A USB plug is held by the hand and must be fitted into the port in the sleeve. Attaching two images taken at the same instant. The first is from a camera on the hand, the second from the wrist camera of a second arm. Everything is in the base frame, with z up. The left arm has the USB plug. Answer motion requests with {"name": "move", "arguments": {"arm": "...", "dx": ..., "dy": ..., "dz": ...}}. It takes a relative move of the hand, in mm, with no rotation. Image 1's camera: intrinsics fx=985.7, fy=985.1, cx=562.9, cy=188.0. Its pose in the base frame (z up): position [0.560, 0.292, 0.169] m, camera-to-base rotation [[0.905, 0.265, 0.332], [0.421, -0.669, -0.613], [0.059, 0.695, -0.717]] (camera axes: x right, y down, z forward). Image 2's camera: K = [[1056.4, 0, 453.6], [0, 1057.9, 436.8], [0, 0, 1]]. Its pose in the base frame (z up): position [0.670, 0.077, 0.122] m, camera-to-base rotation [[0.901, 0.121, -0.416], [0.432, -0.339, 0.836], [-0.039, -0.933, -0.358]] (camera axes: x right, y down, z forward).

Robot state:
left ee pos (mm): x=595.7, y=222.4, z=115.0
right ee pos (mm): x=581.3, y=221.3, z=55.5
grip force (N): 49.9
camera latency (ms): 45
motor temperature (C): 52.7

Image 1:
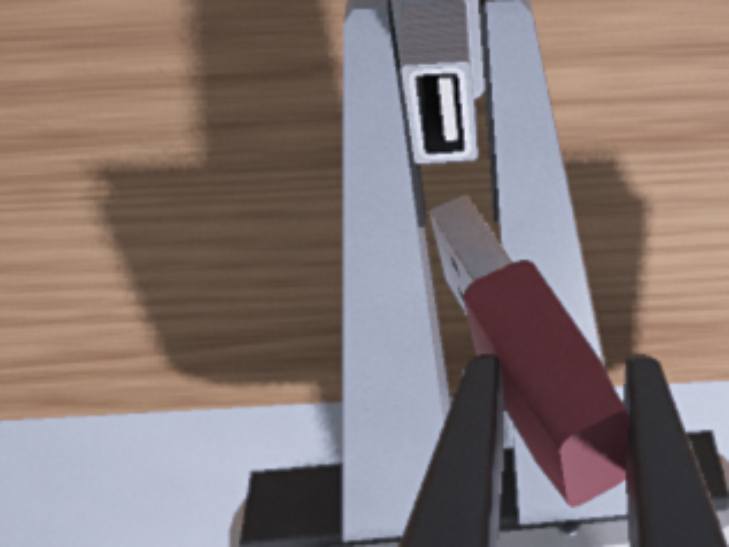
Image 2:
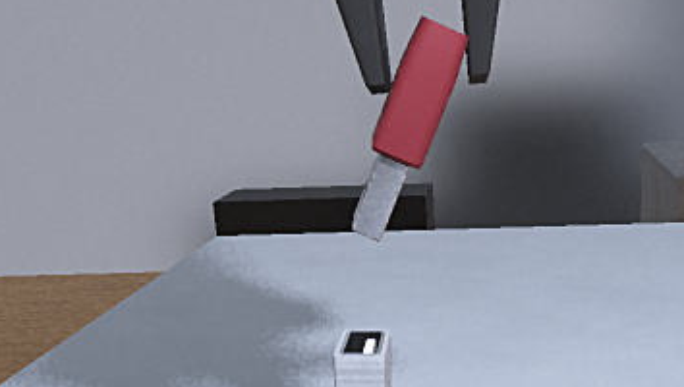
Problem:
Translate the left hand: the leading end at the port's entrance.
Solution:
{"name": "move", "arguments": {"arm": "left", "dx": -2.7, "dy": 1.1, "dz": -18.6}}

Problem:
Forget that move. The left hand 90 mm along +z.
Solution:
{"name": "move", "arguments": {"arm": "left", "dx": 0.0, "dy": 0.0, "dz": 90.0}}
